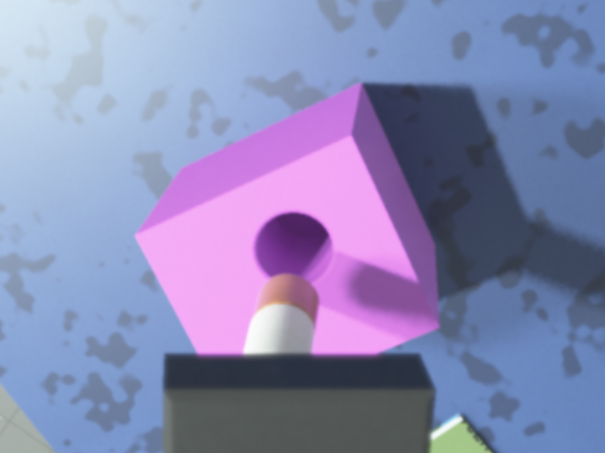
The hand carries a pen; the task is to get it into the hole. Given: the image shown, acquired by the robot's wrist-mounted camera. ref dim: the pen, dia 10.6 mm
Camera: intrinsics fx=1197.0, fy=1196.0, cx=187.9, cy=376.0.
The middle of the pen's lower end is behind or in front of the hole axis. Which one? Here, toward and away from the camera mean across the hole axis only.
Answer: Behind
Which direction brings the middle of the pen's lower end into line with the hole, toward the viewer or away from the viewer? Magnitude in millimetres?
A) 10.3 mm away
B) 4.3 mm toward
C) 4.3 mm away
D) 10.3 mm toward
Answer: B
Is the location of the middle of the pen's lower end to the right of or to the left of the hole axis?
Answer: Right
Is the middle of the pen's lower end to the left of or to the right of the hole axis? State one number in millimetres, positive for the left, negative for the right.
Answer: -1.4
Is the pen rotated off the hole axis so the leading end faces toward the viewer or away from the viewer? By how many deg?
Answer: Toward, 7 degrees
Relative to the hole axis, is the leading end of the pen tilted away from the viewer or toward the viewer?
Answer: Toward
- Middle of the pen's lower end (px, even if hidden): (288, 299)
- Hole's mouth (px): (294, 250)
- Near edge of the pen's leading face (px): (294, 277)
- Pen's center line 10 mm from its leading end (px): (283, 328)
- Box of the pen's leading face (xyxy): [263, 276, 314, 321]
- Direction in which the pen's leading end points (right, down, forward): [0.16, -0.52, 0.84]
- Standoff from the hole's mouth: 12.9 mm
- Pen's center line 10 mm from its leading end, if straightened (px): (283, 321)
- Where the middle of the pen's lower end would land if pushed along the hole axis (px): (295, 274)
